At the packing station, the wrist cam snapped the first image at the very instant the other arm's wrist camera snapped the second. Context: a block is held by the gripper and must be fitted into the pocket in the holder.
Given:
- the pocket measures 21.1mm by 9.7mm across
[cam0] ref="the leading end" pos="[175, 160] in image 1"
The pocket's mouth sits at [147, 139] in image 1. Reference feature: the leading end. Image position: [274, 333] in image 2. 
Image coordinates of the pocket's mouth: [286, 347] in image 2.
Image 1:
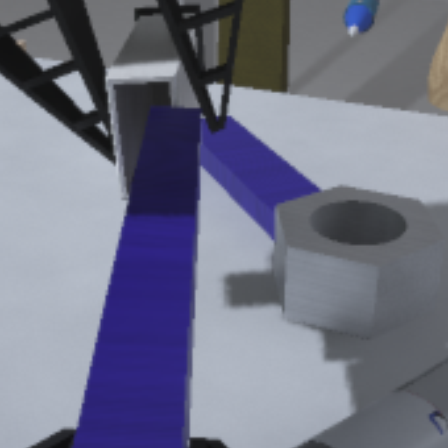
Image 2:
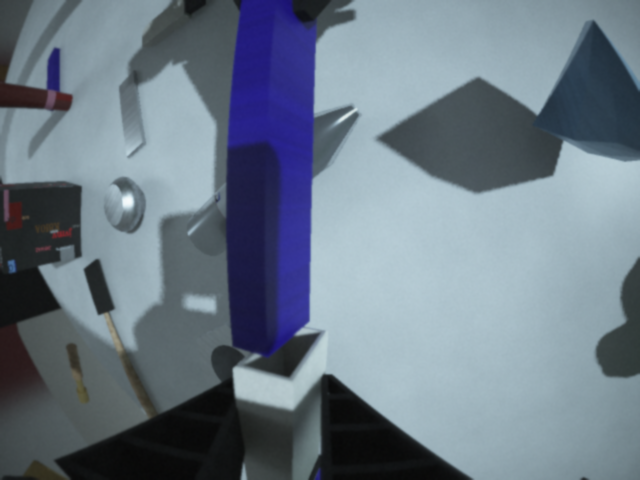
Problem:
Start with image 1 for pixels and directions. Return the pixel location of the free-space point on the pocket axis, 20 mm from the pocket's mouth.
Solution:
[131, 189]
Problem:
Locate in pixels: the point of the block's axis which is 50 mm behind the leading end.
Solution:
[154, 327]
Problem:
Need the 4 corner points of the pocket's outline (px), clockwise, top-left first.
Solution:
[113, 84], [169, 81], [180, 192], [126, 194]
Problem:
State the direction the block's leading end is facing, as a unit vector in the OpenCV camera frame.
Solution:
[-0.02, -0.30, 0.95]
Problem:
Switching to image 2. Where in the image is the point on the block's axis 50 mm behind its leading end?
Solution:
[276, 107]
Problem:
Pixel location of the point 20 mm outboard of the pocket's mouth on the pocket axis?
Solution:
[288, 255]
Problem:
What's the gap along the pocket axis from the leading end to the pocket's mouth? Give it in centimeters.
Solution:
0.03 cm
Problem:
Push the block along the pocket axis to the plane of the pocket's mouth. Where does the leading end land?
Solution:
[274, 335]
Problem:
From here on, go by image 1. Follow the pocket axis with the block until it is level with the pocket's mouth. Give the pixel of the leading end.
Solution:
[175, 160]
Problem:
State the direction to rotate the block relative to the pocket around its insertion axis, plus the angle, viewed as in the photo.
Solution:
counterclockwise, 6°
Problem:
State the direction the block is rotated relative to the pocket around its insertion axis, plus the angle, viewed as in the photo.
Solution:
clockwise, 6°
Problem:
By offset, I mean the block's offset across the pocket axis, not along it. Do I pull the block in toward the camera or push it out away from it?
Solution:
Pull it in toward the camera, 2.4 mm.
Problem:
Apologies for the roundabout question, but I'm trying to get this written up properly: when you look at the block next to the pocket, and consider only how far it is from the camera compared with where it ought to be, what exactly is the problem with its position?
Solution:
It's too far from the camera
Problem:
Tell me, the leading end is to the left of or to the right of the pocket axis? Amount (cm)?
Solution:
Right, 0.58 cm
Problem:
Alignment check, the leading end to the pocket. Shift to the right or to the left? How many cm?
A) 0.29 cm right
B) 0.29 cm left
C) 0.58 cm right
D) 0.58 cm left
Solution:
D
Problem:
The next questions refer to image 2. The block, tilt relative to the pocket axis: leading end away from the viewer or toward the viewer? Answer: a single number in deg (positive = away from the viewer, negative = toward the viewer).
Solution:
-1
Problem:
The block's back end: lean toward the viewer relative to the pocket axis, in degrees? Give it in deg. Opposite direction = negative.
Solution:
-1
